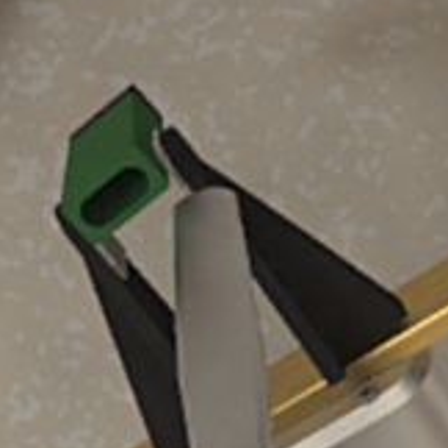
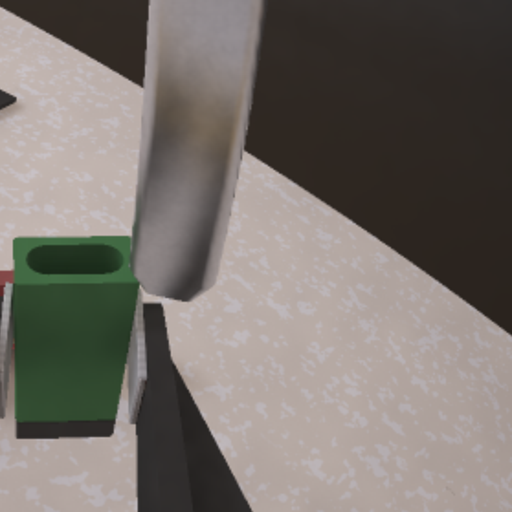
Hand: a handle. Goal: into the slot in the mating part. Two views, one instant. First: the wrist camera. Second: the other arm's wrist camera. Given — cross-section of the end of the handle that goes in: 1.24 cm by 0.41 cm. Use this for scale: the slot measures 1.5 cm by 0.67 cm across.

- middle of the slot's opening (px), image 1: [114, 197]
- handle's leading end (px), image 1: [201, 197]
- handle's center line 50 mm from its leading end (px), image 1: [219, 345]
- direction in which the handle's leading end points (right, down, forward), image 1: [-0.04, -0.61, 0.79]
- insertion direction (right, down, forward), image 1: [-0.05, -0.57, 0.82]
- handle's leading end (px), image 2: [169, 292]
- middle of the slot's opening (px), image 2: [75, 259]
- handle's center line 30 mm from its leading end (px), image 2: [195, 110]
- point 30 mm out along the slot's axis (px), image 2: [86, 83]
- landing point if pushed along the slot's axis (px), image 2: [167, 303]
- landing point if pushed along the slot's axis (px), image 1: [200, 192]
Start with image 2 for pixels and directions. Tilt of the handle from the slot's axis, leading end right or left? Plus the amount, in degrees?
right, 2°
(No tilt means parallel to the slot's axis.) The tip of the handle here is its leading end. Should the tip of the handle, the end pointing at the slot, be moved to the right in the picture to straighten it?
No
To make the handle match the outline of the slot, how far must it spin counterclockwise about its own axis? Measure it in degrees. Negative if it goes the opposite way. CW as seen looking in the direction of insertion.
21
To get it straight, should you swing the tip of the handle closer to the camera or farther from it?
closer
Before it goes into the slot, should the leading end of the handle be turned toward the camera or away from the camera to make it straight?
toward
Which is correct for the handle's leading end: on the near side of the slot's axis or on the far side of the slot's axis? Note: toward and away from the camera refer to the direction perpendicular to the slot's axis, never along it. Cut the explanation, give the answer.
near side
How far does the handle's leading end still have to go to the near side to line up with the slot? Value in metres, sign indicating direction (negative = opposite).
-0.0068
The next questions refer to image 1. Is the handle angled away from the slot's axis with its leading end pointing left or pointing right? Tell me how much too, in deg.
right, 1°
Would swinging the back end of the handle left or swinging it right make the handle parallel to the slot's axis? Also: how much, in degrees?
right, 1°
